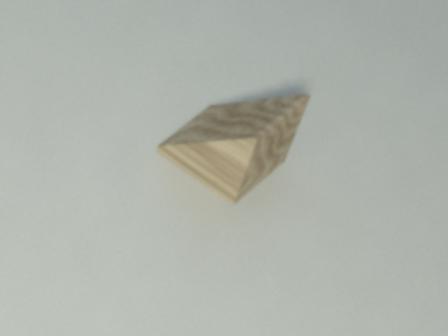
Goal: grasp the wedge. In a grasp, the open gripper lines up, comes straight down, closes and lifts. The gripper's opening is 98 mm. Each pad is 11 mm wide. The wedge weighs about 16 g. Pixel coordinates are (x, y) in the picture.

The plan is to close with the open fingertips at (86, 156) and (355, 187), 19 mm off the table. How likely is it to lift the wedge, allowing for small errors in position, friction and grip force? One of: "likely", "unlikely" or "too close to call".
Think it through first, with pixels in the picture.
Way in: clear.
The fingers overlap it by 17 mm from their tips.
They meet a corner or a slope.
That's too steep for friction to hold.
Answer: unlikely
